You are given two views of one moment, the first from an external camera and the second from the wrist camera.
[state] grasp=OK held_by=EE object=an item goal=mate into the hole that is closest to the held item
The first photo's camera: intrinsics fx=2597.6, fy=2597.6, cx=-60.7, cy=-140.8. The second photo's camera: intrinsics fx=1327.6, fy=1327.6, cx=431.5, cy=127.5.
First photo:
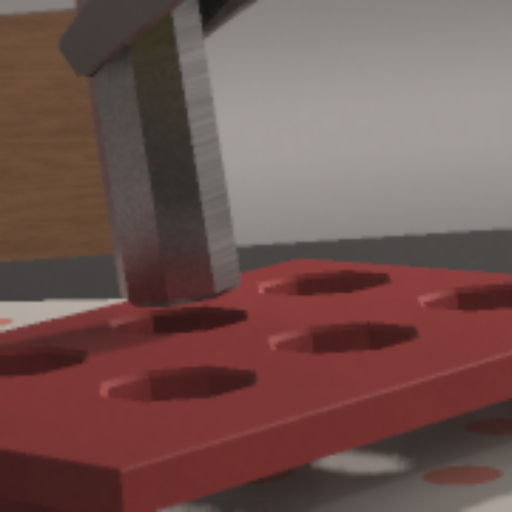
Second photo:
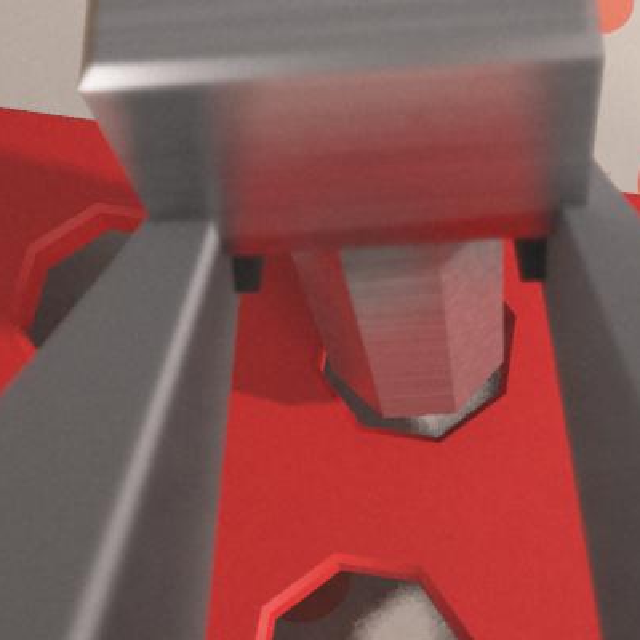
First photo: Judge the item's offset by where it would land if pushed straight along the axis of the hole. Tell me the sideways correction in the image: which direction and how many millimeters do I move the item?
Left, 1.1 mm

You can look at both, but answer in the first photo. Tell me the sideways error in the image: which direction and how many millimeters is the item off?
Right, 1.1 mm

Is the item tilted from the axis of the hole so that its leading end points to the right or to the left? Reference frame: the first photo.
Right

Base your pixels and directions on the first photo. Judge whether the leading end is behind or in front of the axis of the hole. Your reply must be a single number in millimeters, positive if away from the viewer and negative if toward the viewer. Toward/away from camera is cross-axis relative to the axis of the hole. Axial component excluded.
-0.2

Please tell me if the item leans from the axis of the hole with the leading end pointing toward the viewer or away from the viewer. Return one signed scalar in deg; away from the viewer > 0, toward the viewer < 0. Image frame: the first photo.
0.9
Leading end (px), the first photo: (181, 294)
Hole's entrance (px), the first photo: (177, 320)
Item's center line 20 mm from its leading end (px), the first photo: (165, 189)
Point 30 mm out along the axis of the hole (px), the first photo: (163, 161)
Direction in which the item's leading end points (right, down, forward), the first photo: [0.15, 0.99, 0.01]
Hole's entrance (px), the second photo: (413, 340)
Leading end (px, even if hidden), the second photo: (417, 336)
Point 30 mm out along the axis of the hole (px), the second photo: (410, 258)
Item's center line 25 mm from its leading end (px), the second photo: (404, 259)
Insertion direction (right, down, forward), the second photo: [0.00, 0.45, 0.89]
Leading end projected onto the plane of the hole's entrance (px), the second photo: (417, 347)
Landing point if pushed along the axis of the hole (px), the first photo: (183, 320)

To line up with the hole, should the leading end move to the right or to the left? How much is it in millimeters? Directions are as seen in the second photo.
0.5 mm left

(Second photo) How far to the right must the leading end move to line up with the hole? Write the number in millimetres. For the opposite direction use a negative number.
-0.5
